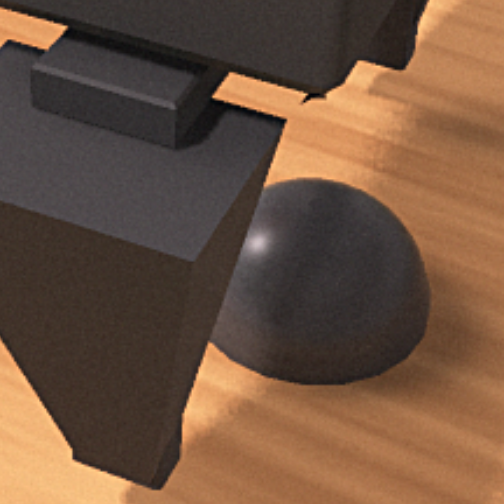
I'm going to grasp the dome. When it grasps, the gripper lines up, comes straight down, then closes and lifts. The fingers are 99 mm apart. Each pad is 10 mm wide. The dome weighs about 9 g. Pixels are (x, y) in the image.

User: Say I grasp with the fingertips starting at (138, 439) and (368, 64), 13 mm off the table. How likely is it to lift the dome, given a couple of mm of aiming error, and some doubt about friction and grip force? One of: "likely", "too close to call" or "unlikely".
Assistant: unlikely
